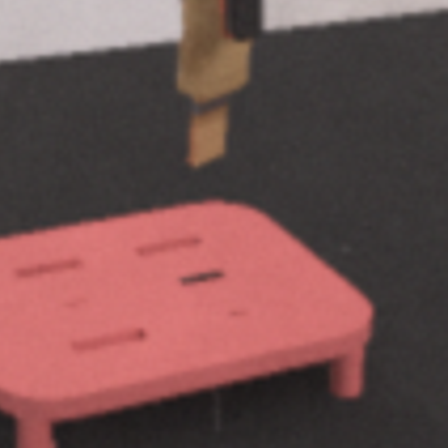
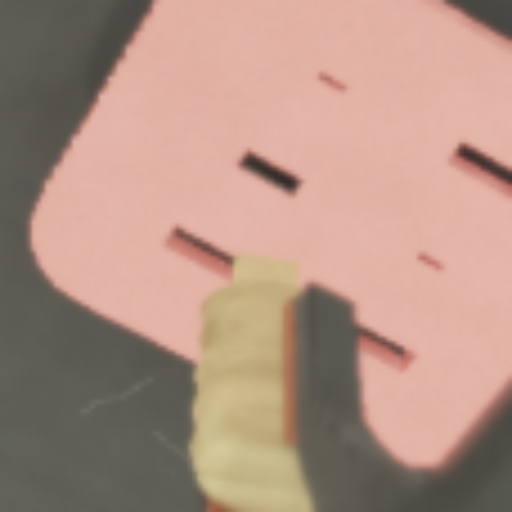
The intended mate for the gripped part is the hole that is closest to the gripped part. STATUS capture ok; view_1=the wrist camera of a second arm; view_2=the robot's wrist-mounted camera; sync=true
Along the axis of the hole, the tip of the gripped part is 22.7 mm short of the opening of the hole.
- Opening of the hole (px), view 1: [201, 277]
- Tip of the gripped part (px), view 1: [206, 158]
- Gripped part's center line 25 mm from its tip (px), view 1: [217, 17]
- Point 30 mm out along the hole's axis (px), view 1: [203, 113]
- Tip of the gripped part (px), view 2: [266, 262]
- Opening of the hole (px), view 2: [270, 173]
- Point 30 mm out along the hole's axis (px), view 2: [253, 308]
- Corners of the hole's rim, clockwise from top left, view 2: [248, 152], [300, 181], [291, 193], [239, 165]
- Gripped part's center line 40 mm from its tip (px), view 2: [271, 459]
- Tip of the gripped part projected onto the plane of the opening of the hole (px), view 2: [277, 164]
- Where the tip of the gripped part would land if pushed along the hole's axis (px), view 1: [204, 281]
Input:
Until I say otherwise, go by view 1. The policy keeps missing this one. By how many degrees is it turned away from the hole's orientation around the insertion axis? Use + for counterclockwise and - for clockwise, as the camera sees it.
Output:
20°
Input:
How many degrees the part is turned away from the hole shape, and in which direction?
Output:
20° counterclockwise
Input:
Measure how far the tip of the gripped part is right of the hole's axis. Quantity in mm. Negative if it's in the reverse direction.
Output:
1
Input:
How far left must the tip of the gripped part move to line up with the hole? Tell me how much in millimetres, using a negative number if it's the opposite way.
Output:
1
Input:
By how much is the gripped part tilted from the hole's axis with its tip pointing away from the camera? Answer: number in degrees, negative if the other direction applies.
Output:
7
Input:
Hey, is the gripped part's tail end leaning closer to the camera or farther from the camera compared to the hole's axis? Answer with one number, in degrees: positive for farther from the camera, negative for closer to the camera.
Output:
-7
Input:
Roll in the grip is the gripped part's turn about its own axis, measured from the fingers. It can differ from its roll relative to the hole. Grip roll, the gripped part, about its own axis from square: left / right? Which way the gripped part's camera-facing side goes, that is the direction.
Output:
Right
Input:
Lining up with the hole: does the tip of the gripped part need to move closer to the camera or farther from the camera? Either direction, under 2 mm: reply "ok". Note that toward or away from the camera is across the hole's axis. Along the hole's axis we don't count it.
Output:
ok
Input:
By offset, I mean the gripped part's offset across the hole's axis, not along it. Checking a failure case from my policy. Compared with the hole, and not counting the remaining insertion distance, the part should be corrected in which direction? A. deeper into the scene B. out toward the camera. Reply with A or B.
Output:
A
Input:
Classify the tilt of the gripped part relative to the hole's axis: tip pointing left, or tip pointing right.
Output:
Left
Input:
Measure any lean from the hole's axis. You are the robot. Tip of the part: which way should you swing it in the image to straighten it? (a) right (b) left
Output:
a
